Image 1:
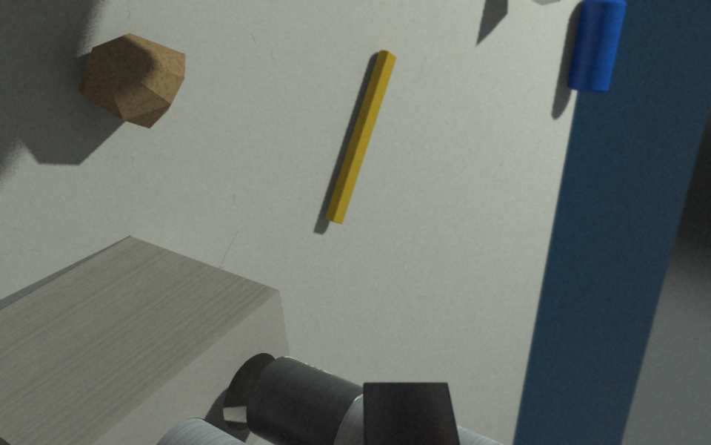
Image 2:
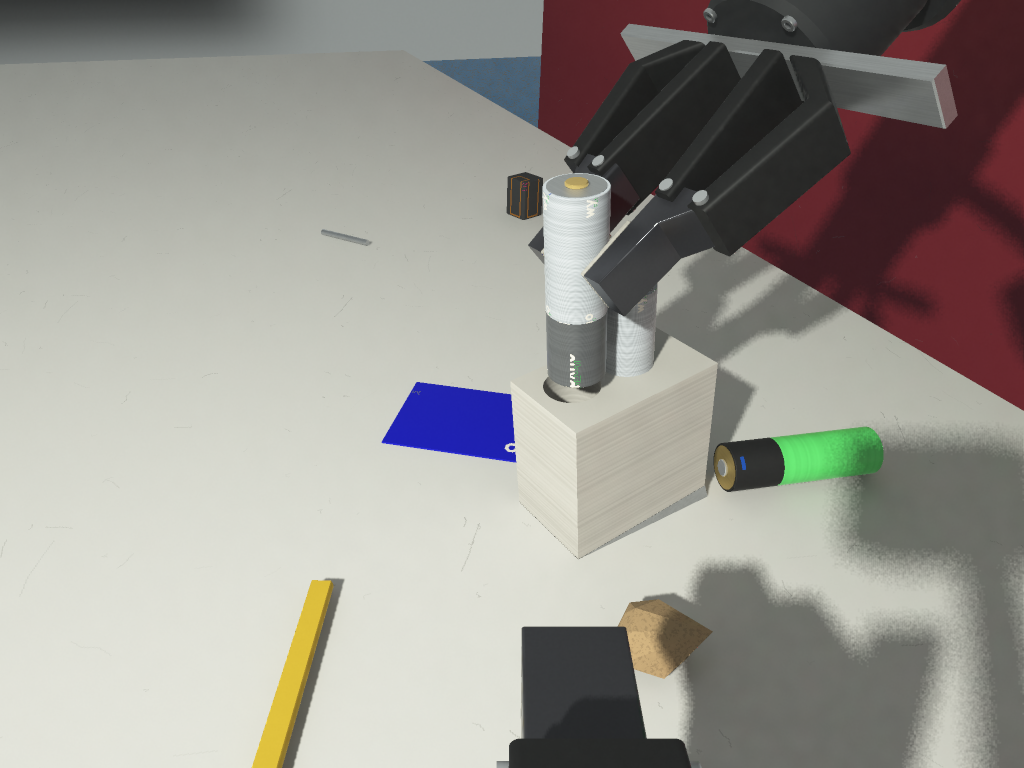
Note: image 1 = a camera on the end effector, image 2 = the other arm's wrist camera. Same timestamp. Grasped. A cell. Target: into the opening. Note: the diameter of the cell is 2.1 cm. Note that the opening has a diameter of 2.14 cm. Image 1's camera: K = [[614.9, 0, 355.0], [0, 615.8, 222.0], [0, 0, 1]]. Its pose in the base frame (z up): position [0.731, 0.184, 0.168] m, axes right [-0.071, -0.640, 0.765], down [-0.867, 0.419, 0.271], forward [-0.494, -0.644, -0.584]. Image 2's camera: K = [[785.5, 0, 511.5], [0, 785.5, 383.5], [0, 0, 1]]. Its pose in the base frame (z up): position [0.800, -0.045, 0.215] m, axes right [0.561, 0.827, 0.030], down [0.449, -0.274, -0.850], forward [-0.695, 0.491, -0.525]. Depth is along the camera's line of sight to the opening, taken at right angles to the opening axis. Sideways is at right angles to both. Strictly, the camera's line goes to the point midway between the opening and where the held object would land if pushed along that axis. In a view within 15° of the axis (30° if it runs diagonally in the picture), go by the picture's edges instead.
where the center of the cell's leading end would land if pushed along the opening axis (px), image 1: [250, 384]
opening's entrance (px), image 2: [572, 385]
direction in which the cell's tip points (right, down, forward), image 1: [-0.83, -0.20, 0.52]
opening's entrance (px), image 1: [252, 391]
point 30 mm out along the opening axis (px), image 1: [344, 436]
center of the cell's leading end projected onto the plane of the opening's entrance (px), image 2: [576, 388]
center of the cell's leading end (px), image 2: [576, 371]
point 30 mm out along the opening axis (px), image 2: [570, 314]
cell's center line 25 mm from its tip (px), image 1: [353, 432]
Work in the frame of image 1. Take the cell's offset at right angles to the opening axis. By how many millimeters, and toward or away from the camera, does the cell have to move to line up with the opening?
2.2 mm away from the camera.
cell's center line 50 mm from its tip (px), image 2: [576, 244]
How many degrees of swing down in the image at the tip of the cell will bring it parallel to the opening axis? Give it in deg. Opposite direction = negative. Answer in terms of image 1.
-1
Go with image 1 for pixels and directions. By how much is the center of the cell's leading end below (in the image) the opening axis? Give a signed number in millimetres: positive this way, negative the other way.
-1.5
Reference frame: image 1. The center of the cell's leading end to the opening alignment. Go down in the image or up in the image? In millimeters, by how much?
down, 1.5 mm
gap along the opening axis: 7.8 mm
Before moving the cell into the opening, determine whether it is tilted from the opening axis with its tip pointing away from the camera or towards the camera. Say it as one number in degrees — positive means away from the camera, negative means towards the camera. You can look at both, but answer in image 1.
1
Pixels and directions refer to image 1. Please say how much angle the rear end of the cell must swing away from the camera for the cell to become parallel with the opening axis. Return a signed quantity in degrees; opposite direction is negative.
1
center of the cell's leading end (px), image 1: [273, 395]
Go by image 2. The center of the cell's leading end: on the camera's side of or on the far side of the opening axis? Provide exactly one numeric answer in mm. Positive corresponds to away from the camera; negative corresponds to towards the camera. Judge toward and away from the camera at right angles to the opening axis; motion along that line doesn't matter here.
-2.1
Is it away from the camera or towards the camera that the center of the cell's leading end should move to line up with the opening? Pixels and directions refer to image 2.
away
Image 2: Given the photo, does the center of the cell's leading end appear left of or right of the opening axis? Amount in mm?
right, 1.7 mm
